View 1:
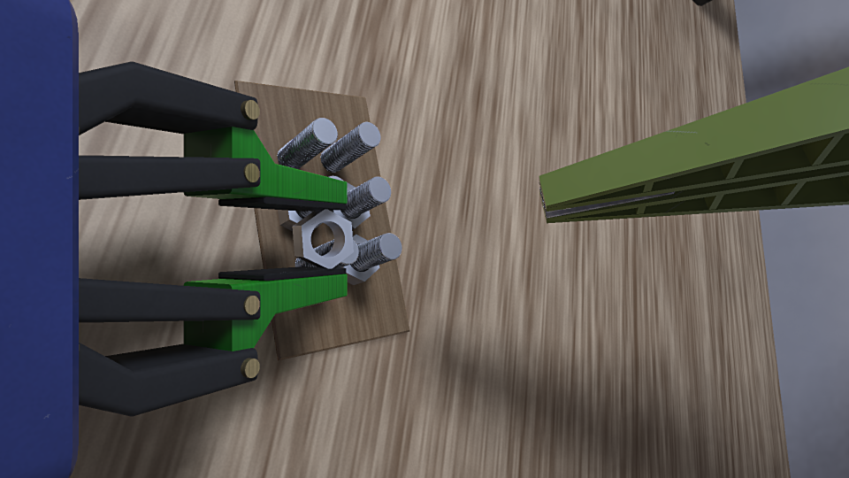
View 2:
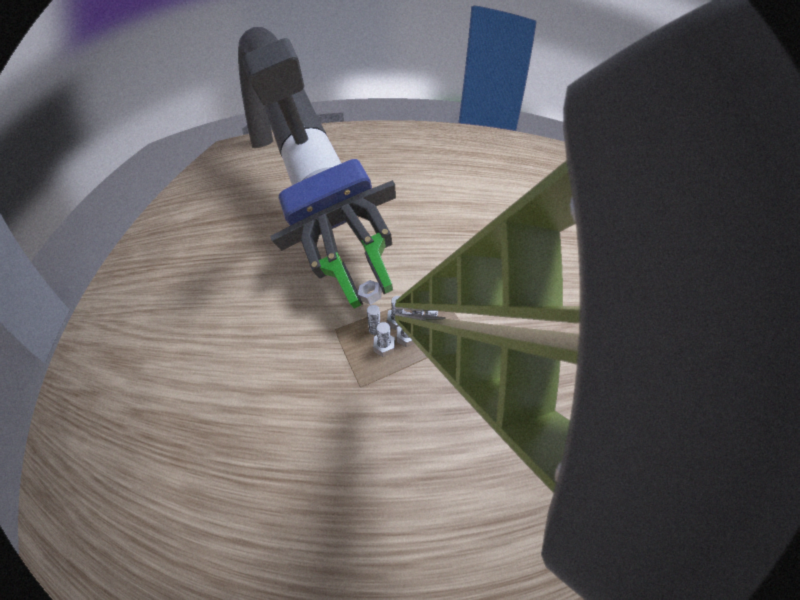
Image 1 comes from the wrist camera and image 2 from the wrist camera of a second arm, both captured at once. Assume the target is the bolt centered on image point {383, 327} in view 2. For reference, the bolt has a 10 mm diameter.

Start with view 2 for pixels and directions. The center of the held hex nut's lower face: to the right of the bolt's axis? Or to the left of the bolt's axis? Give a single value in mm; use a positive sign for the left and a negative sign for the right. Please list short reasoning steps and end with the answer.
Leading end at [371, 295], bolt at [383, 327]
Gap along the axis ≈ 2.2 mm
Pushed straight on, it lands at [372, 297]
Its miss has a component of 9.7 px to the left
Scale that way ≈ 1.32 px/mm
Offset = 9.7 / 1.32 = 7.3 mm
So: 7.3

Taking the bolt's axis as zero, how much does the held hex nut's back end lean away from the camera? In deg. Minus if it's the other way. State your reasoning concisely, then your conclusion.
Leading end at [371, 295]
10 mm back along its center line: [367, 287]
If it were straight, that would be at [371, 287]
The difference has a component of 0.5 px further from the camera
At about 0.98 px/mm, that's 0.5 / 0.98 = 0.5 mm
Its back end leans asin(0.5 / 10) = 3° that way, so its leading end points nearer to the camera
So: 3

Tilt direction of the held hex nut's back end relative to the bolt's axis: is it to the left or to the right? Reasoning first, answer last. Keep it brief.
Leading end at [371, 295]
10 mm back along its center line: [367, 287]
If it were straight, that would be at [371, 287]
The difference has a component of 3.4 px to the left
At about 1.32 px/mm, that's 3.4 / 1.32 = 2.6 mm
Its back end leans asin(2.6 / 10) = 15° that way, so its leading end points to the right
So: Left

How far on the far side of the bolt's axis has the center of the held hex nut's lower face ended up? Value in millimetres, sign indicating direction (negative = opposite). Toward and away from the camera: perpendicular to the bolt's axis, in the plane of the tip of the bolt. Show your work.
View 2: leading end at [371, 295], bolt at [383, 327]
View 1: leading end at [318, 239], bolt at [391, 245]
Let g be the gap along the axis, d the offset away from view 2's camera, and s the offset to the right in view 2
s ≈ -7.4 mm
In view 2 it looks 24.9 mm out along the axis: 0.56 g + 0.83 d + 0.03 s = 24.9
In view 1 it looks -20.7 mm out along the axis: 0.61 g - 0.65 d + 0.45 s = -20.7
Solving: g = 2.2 mm, d = 28.8 mm
So: 28.8

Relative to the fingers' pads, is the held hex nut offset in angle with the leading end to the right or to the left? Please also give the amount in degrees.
0°
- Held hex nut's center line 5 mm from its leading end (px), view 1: [323, 239]
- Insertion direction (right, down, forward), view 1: [-0.62, 0.23, 0.75]
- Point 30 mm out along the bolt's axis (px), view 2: [382, 301]
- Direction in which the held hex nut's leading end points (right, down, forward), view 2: [0.23, 0.64, 0.74]
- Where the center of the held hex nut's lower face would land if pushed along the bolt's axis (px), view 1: [314, 240]
